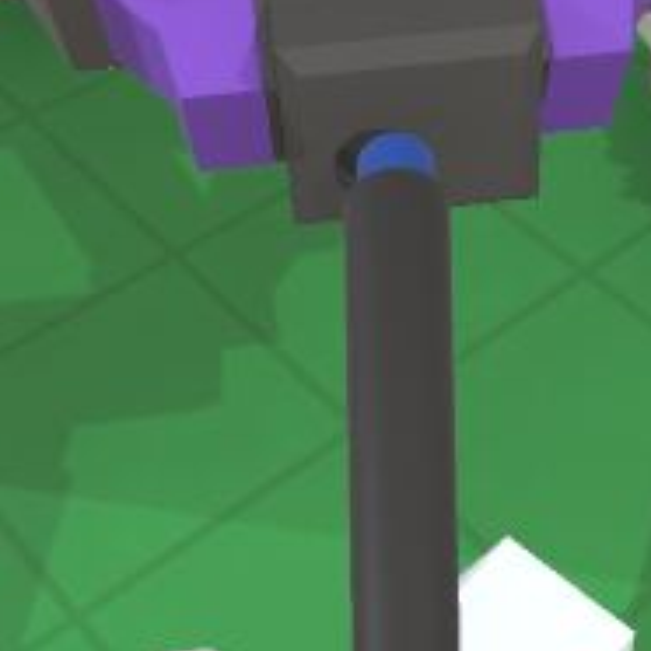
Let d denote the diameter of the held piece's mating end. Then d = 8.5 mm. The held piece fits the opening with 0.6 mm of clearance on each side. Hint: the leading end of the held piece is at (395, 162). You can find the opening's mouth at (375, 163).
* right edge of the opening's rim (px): (417, 155)
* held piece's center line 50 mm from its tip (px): (403, 513)
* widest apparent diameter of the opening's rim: 85 px
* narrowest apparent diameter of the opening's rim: 68 px
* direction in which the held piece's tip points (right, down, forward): [-0.03, -0.63, 0.77]
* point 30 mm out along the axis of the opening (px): (410, 345)
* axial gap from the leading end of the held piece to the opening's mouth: 3 mm
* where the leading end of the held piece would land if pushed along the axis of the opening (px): (392, 148)
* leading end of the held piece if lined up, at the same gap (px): (378, 177)
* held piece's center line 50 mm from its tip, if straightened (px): (469, 509)

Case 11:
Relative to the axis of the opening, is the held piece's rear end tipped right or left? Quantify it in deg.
left, 6.4°

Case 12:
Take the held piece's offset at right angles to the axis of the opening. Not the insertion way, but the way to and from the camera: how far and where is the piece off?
2 mm too close to the camera

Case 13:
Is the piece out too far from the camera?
No
